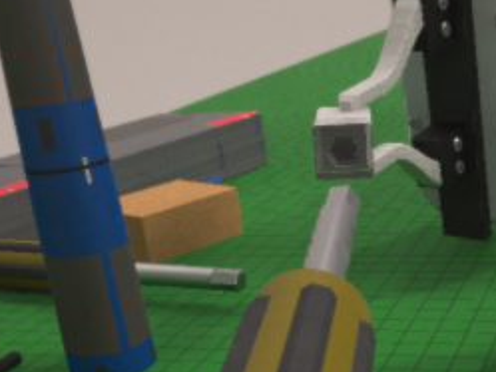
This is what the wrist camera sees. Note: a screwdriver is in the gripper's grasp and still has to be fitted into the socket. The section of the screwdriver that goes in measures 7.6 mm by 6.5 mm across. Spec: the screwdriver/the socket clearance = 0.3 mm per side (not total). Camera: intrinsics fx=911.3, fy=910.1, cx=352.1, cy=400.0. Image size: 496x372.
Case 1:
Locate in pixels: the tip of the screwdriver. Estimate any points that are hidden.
(342, 201)

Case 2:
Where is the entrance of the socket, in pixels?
(343, 151)

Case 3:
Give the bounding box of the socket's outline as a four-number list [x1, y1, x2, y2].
[329, 138, 357, 165]

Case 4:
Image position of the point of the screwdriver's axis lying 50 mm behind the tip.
(314, 311)

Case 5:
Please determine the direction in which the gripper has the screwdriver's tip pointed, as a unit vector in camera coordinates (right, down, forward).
[0.08, -0.53, 0.85]

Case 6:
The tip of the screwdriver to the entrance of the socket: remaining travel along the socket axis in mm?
Unclear when looking along the axis: probably 46 to 73 mm. A look from the side would help.

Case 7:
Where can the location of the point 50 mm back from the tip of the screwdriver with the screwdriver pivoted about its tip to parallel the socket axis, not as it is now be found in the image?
(340, 273)

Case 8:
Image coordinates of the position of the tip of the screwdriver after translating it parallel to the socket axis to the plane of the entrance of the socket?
(344, 146)

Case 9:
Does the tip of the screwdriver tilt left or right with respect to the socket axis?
Right

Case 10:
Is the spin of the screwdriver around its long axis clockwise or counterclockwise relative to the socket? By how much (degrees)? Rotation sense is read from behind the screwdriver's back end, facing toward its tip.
Counterclockwise, 5.3°

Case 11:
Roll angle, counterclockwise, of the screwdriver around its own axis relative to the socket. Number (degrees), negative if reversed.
+5.3

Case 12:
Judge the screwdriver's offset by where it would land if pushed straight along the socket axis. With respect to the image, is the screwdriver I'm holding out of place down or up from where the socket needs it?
up

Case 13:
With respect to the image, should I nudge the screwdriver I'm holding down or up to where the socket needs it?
down

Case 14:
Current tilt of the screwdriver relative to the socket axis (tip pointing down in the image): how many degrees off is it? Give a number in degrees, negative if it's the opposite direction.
-7.1

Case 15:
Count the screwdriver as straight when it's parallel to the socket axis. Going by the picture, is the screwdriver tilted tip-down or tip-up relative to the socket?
tip-up
